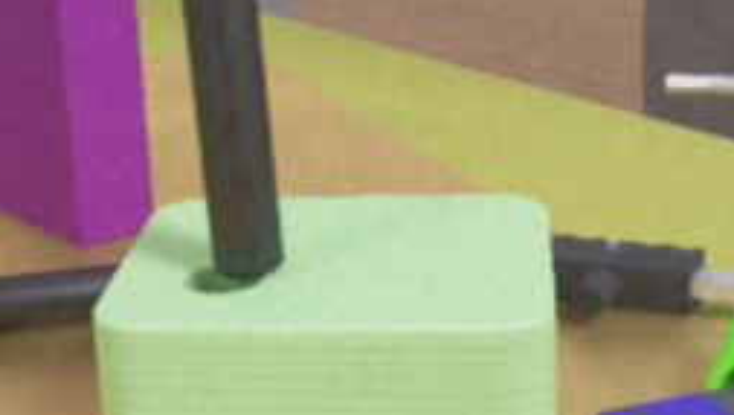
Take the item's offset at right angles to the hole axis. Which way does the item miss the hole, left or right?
right

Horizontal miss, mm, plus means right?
4 mm

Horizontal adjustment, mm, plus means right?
-4 mm

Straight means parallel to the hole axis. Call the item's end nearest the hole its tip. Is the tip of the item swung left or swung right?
It's swung right.

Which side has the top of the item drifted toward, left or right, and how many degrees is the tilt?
Left, 3°
